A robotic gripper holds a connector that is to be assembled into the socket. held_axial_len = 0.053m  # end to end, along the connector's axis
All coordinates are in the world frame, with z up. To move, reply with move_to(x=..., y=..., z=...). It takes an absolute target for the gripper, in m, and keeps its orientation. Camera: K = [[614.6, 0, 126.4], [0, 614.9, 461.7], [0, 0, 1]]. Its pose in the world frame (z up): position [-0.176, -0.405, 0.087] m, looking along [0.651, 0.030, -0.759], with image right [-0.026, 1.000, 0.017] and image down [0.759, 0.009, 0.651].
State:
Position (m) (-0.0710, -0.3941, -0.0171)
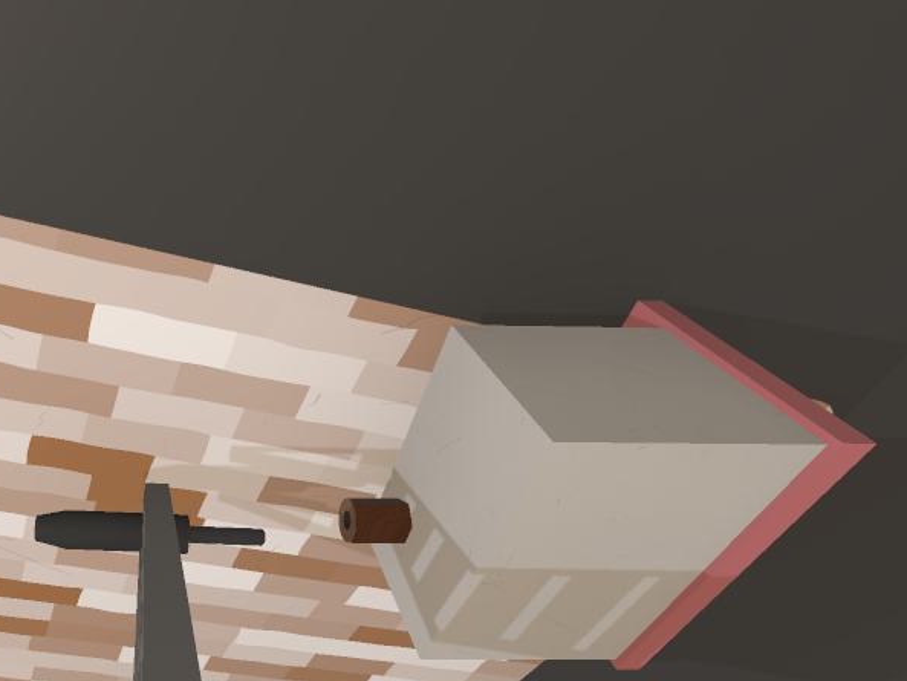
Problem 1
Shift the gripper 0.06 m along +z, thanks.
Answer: move_to(x=-0.0710, y=-0.3941, z=0.0429)
